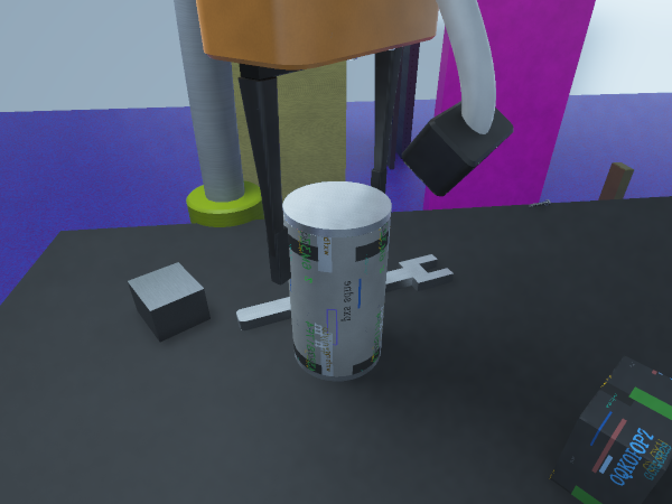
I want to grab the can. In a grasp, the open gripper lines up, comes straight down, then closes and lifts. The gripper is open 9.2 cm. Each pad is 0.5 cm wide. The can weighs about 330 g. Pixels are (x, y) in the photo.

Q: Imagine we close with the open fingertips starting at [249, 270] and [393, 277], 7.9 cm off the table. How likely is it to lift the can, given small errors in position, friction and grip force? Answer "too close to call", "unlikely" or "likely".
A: too close to call
